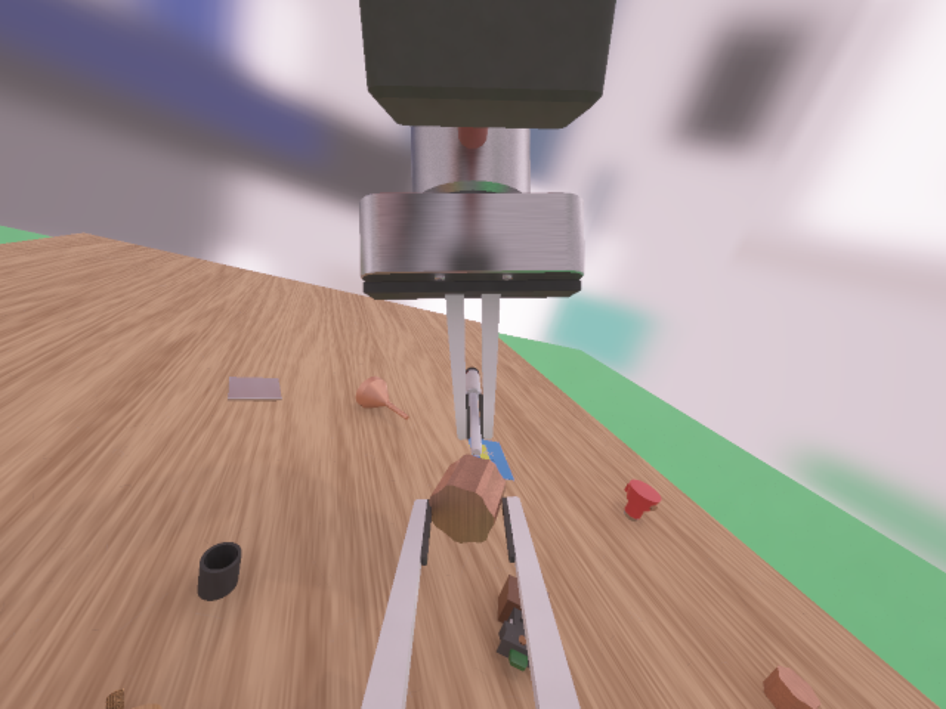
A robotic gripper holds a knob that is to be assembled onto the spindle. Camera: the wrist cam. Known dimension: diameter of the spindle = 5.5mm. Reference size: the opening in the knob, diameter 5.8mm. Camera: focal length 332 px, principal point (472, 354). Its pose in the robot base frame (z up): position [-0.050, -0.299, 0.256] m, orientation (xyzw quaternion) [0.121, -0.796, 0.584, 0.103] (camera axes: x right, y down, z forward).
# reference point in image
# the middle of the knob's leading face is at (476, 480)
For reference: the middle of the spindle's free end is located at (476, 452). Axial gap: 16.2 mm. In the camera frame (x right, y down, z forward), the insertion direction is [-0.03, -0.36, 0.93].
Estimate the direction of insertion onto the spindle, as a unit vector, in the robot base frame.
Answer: [0.12, -0.99, 0.04]
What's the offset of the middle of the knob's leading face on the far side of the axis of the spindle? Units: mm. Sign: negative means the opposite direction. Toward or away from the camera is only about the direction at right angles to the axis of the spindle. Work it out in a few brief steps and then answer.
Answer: Leading end at (476, 480), spindle at (476, 452)
Gap along the axis ≈ 16.2 mm
Pushed straight on, it lands at (475, 457)
Its miss has a component of 4.8 px to the far side
Scale that way ≈ 1.68 px/mm
Offset = 4.8 / 1.68 = 2.9 mm
Answer: 2.9
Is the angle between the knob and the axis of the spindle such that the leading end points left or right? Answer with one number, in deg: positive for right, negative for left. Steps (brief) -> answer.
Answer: Leading end at (476, 480)
20 mm back along its center line: (461, 512)
If it were straight, that would be at (478, 517)
The difference has a component of 16.5 px left
At about 2.57 px/mm, that's 16.5 / 2.57 = 6.4 mm
Its tail end leans asin(6.4 / 20) = 19° that way, so its leading end points right
Answer: 19
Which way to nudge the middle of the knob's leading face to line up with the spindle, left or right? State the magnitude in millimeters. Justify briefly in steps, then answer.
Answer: Leading end at (476, 480), spindle at (476, 452)
Gap along the axis ≈ 16.2 mm
Pushed straight on, it lands at (475, 457)
Its miss has a component of 1.7 px left
Scale that way ≈ 2.04 px/mm
Offset = 1.7 / 2.04 = 0.8 mm
Answer: 0.8 mm right
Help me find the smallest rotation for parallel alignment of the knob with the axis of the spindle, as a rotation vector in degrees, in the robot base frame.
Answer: [2, 1, 19]
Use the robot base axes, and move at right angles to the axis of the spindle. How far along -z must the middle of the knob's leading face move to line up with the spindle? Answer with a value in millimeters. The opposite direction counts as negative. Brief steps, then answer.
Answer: Move right ≈ 0.9 mm, along [-0.93, -0.10, 0.35]
Move to the far side ≈ -2.9 mm, along [-0.35, -0.08, -0.93]
z: 0.9 × 0.35 + -2.9 × -0.93 = 3.0 mm
Answer: -3.0
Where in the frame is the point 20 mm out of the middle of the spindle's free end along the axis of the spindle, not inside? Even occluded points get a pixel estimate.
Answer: (478, 481)
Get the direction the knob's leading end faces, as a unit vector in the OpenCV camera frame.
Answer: [0.30, -0.28, 0.91]
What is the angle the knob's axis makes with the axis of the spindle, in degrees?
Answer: 19
